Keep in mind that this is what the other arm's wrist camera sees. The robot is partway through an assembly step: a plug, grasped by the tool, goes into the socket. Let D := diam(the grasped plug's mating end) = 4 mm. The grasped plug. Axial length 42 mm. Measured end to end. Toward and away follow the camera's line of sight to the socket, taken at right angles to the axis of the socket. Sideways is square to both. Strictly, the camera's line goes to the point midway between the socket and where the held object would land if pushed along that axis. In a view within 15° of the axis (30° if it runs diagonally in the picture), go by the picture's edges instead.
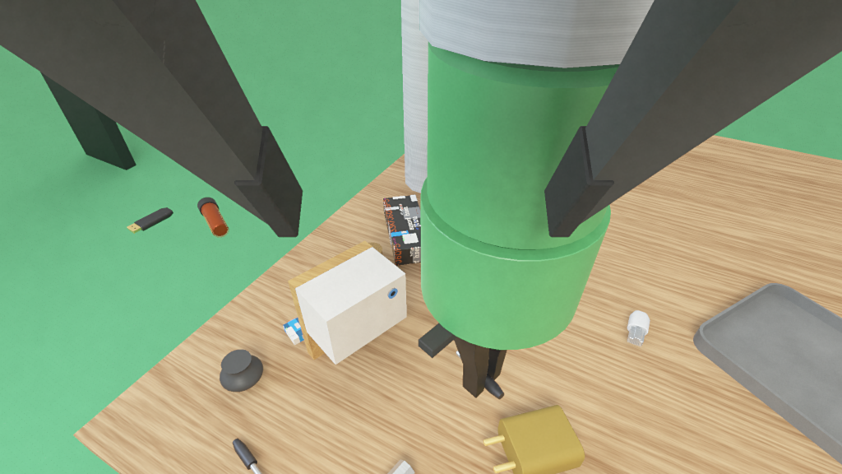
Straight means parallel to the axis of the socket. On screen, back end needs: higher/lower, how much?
Higher, 3.9°
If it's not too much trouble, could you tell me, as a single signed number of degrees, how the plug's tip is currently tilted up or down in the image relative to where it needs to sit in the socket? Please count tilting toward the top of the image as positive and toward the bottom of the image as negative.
+3.9°
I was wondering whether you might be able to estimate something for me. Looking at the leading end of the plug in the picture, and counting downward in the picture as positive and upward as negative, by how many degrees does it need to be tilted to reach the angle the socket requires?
+3.9°
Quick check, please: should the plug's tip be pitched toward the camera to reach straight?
Yes
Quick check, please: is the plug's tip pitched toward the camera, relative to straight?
No
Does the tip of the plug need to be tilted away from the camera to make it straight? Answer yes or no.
no
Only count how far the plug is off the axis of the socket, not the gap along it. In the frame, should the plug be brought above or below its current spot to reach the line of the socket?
Above
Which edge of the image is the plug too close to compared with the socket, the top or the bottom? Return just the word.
bottom
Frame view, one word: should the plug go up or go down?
up
